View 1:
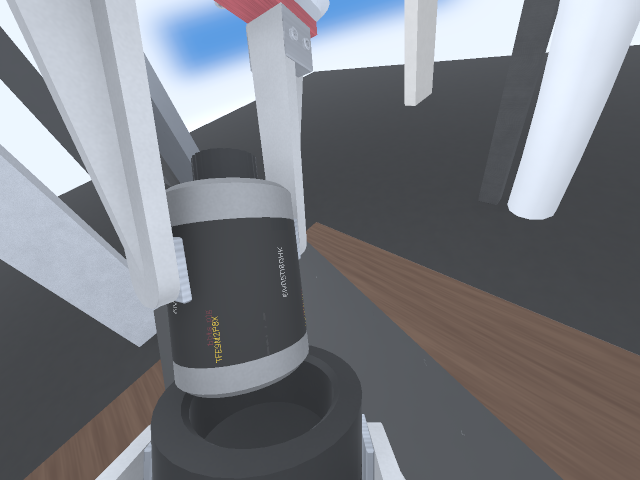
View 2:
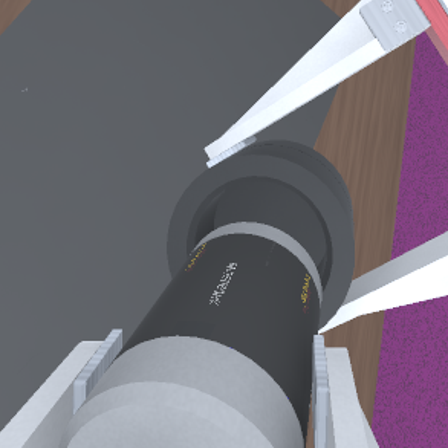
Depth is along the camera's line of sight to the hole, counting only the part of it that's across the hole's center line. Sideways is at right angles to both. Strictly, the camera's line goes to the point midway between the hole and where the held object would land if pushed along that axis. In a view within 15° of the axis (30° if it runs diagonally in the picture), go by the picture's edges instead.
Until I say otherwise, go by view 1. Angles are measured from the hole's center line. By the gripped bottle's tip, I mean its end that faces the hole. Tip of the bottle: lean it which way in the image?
Left

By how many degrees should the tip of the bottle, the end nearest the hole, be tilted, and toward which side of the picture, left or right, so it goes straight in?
5° to the left

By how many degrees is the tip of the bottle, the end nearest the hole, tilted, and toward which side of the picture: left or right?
5° to the right

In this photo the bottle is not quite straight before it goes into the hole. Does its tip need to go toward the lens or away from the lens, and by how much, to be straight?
Away from the lens, 6°

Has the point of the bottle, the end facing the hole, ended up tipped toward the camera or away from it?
Toward the camera

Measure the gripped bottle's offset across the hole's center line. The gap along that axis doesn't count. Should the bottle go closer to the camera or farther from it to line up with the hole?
Closer

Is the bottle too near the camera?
No

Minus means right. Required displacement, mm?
-5.7 mm
